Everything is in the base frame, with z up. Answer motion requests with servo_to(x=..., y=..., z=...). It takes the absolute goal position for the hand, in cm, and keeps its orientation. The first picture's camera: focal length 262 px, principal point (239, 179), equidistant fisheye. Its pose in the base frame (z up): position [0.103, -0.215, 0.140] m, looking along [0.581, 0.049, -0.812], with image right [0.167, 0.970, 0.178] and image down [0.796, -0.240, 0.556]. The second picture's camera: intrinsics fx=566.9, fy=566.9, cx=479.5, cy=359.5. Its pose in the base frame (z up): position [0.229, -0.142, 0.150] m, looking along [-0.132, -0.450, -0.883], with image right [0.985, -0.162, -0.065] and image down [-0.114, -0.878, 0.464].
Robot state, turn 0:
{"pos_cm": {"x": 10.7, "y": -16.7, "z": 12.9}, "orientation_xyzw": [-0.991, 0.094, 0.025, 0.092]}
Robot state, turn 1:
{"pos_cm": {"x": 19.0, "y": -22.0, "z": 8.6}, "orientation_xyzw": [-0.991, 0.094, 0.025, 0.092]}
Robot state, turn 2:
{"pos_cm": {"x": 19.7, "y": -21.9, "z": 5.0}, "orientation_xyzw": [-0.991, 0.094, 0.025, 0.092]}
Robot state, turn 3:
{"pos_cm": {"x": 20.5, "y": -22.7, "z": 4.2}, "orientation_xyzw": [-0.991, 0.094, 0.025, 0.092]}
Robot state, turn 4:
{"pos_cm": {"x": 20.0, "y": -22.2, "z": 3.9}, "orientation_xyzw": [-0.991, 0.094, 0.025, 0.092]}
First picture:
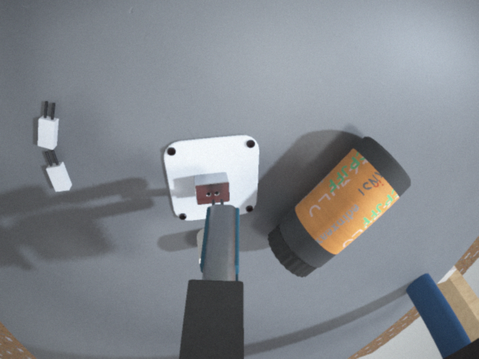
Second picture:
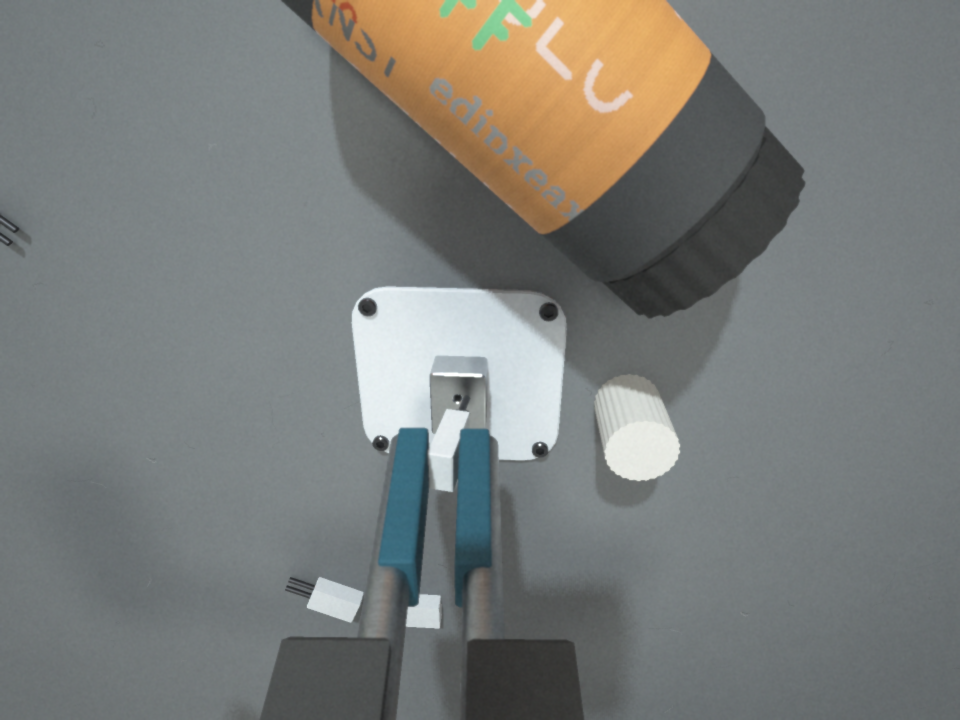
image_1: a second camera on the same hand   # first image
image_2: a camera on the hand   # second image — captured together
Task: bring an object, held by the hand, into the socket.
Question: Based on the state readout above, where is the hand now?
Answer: {"x": 20.0, "y": -22.2, "z": 3.9}
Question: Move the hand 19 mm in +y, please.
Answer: servo_to(x=20.0, y=-20.3, z=3.9)
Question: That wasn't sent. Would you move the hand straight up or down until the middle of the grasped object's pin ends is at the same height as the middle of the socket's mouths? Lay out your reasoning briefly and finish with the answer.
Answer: Now at {"x": 20.0, "y": -22.2, "z": 3.9}
Move by {"x": 0.0, "y": 0.0, "z": -0.3}
x: 20.0 + 0.0 = 20.0
y: -22.2 + 0.0 = -22.2
z: 3.9 - 0.3 = 3.6
=> servo_to(x=20.0, y=-22.2, z=3.6)
